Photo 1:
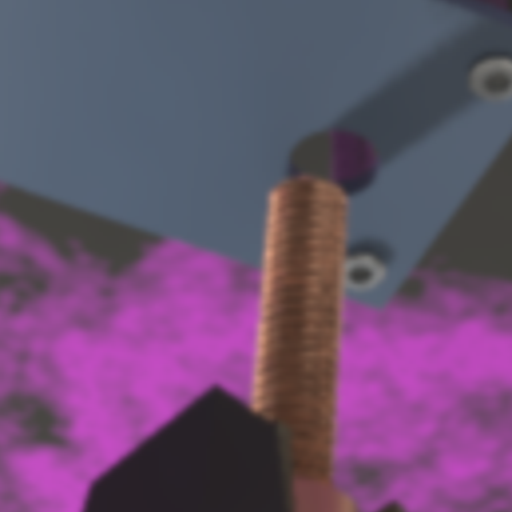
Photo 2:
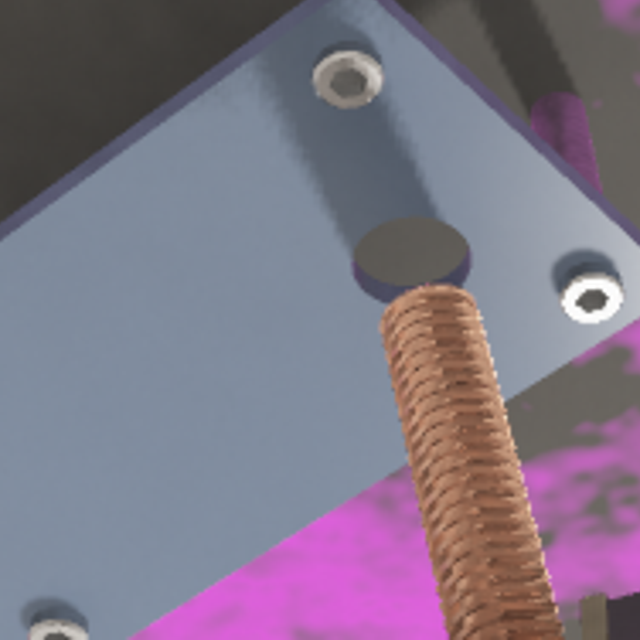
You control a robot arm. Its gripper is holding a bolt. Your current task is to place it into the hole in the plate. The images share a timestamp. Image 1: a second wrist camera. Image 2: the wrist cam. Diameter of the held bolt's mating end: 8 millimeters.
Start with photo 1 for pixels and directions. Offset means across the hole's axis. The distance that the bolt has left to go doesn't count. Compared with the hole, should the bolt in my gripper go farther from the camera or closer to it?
It should go closer to the camera.
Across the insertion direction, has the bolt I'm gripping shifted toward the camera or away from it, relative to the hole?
It has shifted away from the camera.
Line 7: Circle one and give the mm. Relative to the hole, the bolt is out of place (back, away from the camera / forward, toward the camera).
Back, away from the camera, 2 mm
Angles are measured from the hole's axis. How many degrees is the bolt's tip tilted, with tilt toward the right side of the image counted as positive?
5°
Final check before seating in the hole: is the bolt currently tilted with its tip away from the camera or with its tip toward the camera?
It is tilted with its tip 11° toward the camera.
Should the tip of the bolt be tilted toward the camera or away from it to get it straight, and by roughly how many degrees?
Away from the camera, 11°
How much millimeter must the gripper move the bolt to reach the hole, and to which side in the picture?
3 mm to the right
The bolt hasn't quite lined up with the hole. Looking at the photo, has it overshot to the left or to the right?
It has overshot to the left.
